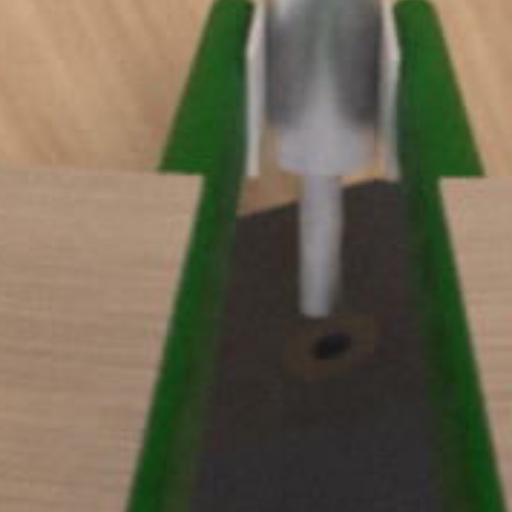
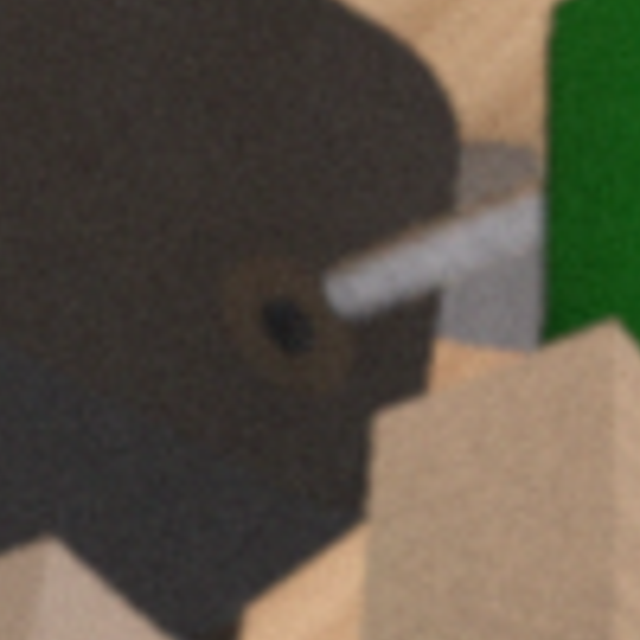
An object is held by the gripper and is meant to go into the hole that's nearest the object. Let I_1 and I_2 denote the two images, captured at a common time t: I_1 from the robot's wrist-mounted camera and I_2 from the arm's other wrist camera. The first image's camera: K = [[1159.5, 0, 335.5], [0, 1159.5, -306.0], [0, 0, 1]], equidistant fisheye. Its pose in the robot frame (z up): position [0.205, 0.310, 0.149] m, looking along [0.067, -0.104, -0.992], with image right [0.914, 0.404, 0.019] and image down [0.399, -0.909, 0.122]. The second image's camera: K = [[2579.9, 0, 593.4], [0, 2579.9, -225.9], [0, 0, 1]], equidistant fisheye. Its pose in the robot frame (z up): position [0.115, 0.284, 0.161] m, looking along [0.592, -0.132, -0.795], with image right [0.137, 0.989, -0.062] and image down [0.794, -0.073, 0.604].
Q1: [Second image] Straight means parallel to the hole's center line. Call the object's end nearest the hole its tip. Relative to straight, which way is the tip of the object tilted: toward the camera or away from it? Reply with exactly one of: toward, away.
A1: toward
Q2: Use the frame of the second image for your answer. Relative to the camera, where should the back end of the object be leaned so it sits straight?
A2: Toward the camera
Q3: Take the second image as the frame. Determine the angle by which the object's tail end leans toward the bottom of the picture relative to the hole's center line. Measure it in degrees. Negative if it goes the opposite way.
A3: 15
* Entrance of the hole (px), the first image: (332, 345)
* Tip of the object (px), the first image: (319, 310)
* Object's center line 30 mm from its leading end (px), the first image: (323, 31)
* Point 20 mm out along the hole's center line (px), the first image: (259, 192)
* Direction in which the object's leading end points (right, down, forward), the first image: [-0.02, 1.00, 0.04]
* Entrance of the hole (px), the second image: (287, 326)
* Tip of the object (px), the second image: (335, 295)
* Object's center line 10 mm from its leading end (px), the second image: (469, 239)
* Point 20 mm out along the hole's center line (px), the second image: (473, 168)
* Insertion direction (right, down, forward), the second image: [-0.62, 0.60, 0.50]
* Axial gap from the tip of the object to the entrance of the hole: 4.9 mm
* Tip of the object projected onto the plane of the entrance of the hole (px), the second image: (292, 332)
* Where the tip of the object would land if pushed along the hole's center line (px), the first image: (336, 345)
